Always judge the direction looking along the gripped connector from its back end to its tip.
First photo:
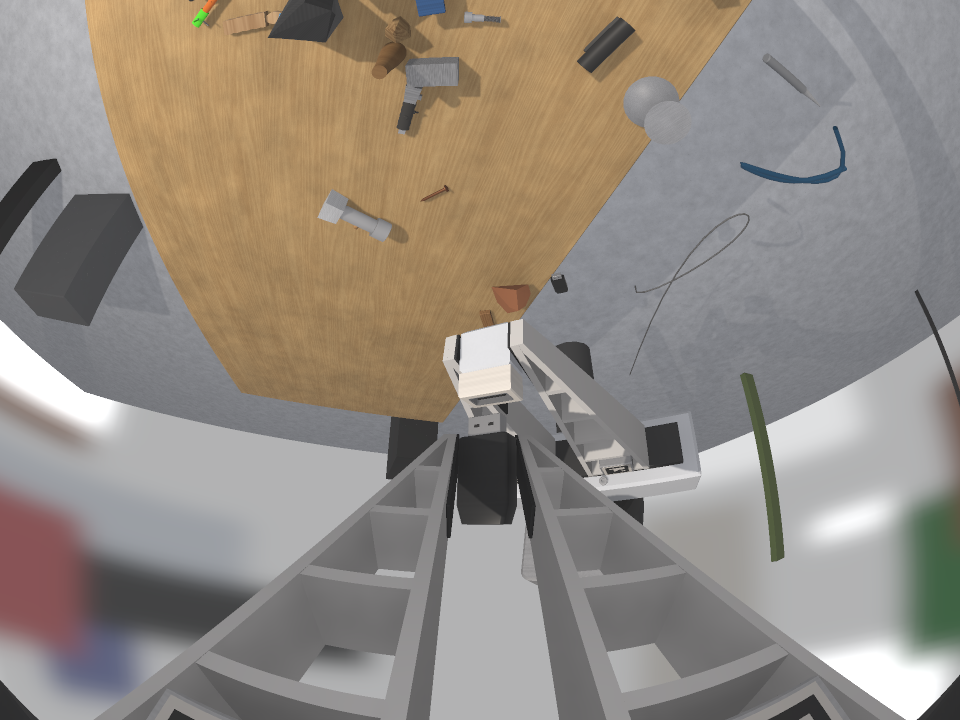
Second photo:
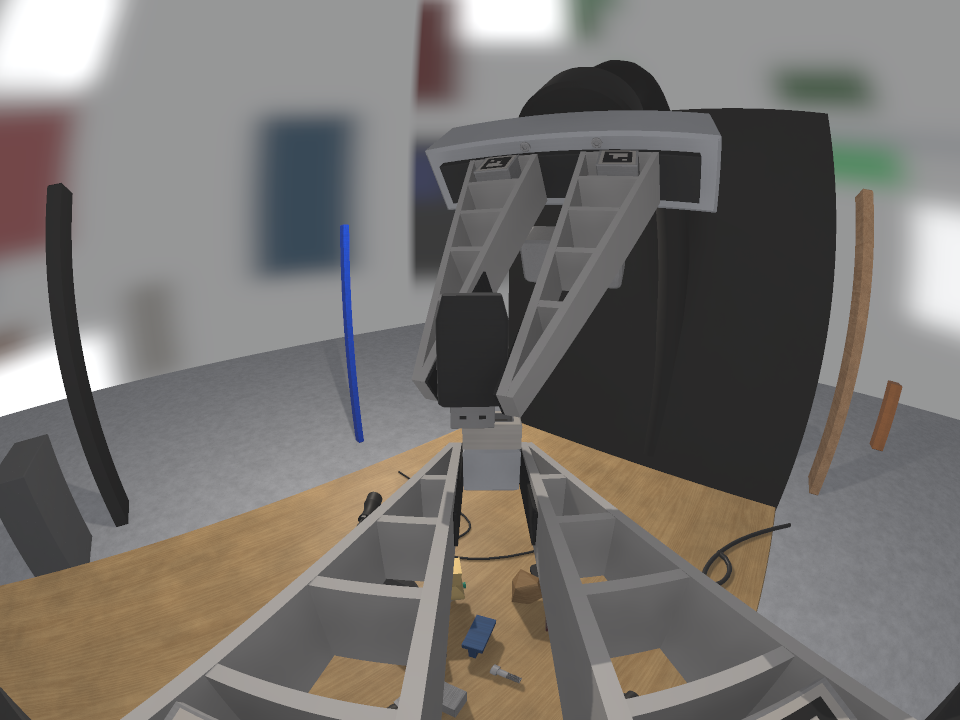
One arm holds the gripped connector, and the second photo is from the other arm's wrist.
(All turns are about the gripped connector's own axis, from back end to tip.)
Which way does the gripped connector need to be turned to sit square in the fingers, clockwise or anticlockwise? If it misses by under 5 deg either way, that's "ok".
clockwise
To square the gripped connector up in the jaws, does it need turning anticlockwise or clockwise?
clockwise
